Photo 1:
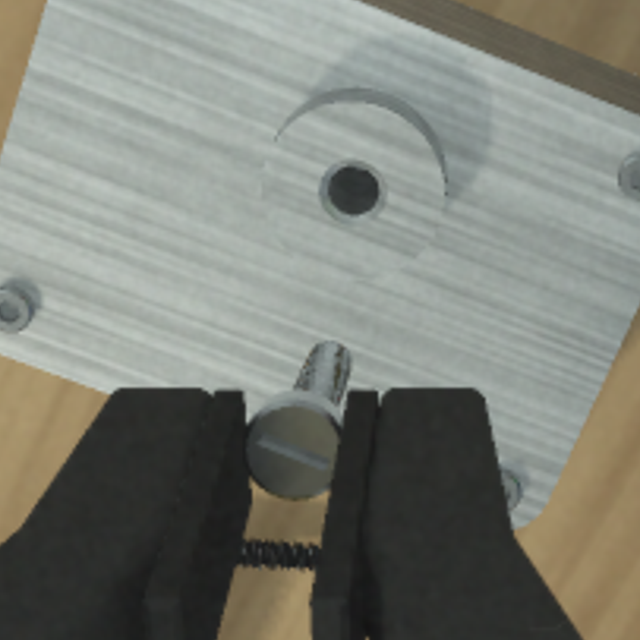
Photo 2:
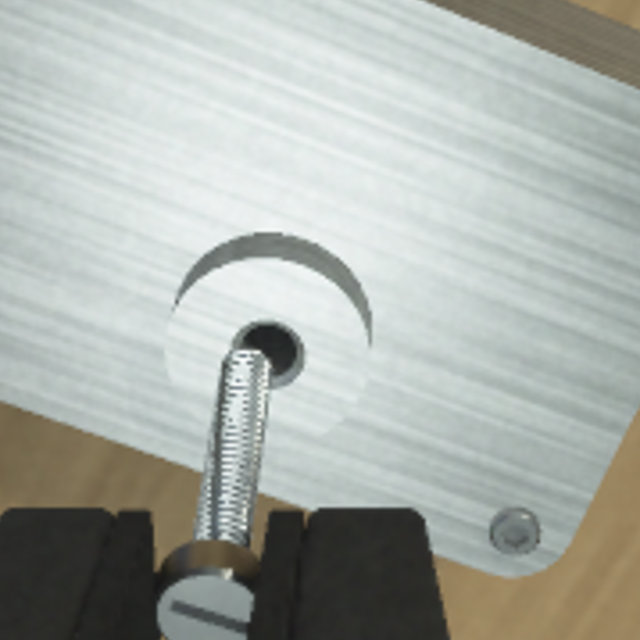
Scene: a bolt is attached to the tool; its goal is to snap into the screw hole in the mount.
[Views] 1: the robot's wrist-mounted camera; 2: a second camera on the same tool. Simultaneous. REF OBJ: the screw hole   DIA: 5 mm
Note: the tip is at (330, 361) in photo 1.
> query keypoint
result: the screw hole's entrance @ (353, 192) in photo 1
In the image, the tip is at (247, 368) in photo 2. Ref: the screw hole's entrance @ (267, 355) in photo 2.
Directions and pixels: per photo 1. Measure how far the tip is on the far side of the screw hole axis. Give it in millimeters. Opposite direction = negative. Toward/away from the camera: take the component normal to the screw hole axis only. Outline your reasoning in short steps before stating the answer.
Photo 1: tip at (330, 361), screw hole at (353, 192)
Photo 2: tip at (247, 368), screw hole at (267, 355)
Let g be the gap along the axis, d the offset away from photo 1's camera, and s the offset to the right in photo 1
s ≈ 2.0 mm
In photo 1 it looks 14.7 mm out along the axis: 0.28 g + 0.96 d - 0.02 s = 14.7
In photo 2 it looks 1.3 mm out along the axis: 0.41 g - 0.91 d - 0.07 s = 1.3
Solving: g = 22.8 mm, d = 8.7 mm
=> +8.7
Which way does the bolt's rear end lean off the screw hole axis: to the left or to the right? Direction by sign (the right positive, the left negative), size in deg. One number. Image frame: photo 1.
-2
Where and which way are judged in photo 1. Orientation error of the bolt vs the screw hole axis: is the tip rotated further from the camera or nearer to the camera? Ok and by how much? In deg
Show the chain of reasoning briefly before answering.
If it were straight, the bolt would be seen about 22° from end-on
It's seen about 14° from end-on
Its rear end leans 22 - 14 = 8° nearer to the camera, so its tip points further from the camera
=> 8° further
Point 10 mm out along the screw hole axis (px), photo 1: (344, 222)
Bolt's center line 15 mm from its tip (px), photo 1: (313, 403)
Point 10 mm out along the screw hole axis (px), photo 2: (258, 404)
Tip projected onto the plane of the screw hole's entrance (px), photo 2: (269, 257)
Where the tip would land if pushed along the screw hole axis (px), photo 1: (350, 280)
